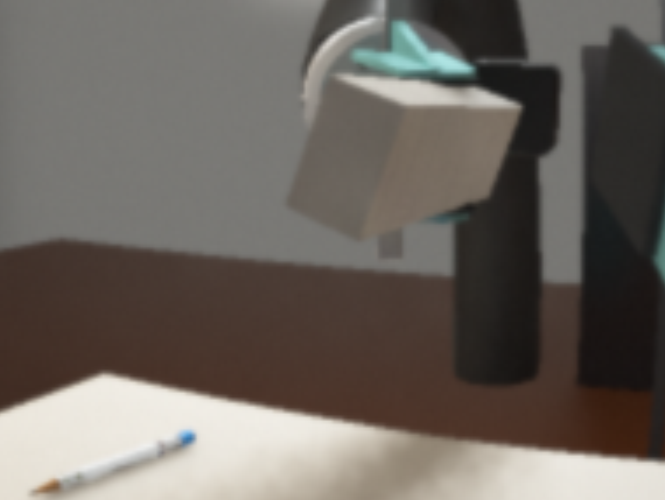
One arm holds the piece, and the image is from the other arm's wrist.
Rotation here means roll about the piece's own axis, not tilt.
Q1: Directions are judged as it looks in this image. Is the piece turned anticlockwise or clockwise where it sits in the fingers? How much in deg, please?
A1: 17 deg clockwise
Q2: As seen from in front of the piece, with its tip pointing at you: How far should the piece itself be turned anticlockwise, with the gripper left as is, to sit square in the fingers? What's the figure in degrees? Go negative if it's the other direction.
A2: 17
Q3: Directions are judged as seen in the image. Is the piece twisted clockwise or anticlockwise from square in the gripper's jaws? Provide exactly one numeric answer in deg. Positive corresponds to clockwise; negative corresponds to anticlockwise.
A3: 17
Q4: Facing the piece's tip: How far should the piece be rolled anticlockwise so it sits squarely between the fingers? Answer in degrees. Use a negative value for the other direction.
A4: 17
